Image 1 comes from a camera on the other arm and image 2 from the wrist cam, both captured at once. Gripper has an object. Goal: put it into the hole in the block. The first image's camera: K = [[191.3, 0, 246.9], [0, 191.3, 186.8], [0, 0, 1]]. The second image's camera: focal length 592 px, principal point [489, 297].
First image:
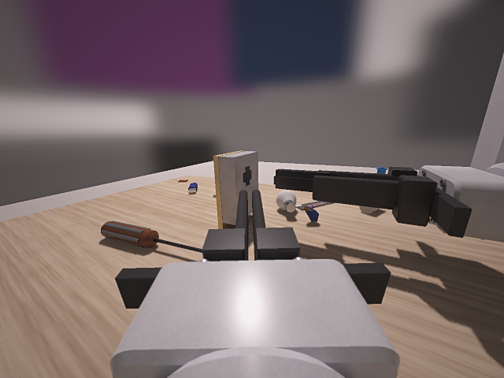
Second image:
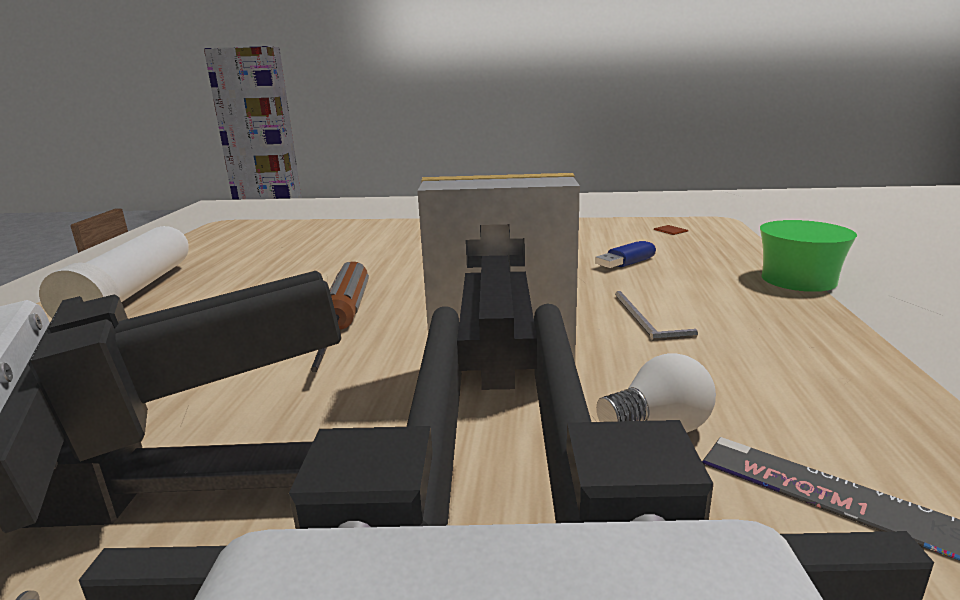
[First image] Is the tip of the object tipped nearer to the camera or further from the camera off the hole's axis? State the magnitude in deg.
0°
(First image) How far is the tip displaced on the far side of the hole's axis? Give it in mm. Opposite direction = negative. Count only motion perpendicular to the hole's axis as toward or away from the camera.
-0.2
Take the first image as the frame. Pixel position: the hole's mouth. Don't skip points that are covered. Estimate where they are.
[247, 176]
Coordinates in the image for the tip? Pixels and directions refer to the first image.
[276, 178]
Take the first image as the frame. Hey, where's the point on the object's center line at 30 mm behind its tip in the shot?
[308, 181]
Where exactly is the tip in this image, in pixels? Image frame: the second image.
[495, 284]
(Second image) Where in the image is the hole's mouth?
[495, 253]
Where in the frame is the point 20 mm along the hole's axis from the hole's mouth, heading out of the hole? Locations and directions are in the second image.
[495, 271]
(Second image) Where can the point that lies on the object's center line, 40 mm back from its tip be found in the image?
[497, 342]
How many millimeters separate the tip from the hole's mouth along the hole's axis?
31.7 mm
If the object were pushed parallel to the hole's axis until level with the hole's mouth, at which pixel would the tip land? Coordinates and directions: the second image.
[495, 253]
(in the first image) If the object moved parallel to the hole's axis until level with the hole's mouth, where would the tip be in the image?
[247, 176]
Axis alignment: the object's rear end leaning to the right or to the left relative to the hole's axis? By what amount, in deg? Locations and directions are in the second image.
0°
